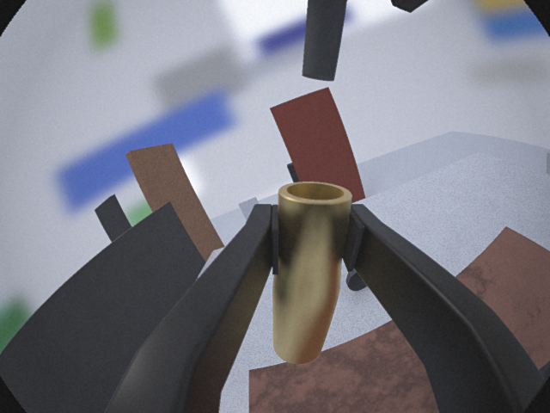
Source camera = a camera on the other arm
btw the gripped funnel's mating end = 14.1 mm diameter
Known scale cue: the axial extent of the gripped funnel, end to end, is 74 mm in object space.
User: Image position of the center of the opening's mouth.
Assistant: (315, 190)
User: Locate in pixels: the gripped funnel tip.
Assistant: (318, 77)
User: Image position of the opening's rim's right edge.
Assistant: (343, 192)
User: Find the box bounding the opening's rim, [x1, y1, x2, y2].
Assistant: [286, 183, 344, 200]
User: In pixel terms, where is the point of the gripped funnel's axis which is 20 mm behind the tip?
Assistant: (324, 27)
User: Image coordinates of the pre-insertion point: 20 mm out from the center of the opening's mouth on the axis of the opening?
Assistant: (317, 138)
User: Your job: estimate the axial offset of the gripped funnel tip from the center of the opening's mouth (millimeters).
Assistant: 42.1
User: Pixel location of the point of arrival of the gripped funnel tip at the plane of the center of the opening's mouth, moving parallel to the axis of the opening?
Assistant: (315, 193)
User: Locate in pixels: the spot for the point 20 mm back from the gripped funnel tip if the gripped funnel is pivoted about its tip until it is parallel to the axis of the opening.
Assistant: (316, 29)
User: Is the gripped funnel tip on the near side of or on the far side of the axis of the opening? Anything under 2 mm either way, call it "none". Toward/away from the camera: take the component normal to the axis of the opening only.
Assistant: near side
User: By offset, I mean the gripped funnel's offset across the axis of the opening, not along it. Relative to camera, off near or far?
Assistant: Near
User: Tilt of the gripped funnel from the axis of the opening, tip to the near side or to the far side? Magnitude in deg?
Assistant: 6° to the far side
